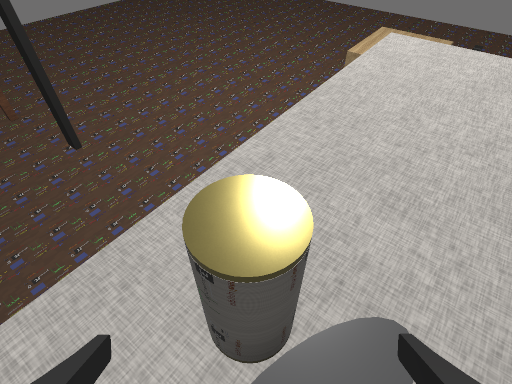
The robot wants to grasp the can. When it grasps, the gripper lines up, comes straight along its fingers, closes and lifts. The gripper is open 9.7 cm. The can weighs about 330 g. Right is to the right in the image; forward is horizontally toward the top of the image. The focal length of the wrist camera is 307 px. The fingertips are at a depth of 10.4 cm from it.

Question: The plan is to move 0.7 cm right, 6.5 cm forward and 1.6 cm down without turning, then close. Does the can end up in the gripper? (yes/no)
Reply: yes
